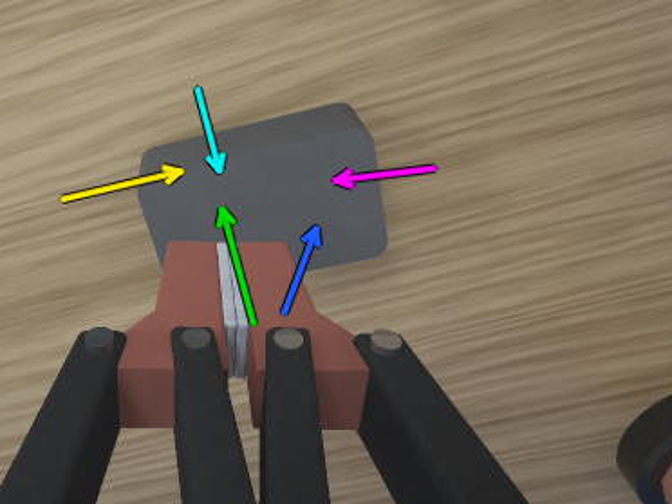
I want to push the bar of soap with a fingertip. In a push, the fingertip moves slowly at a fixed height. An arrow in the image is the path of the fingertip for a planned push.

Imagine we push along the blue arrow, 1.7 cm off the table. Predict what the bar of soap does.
It slides, and turns counterclockwise by about 15° (seen from above).
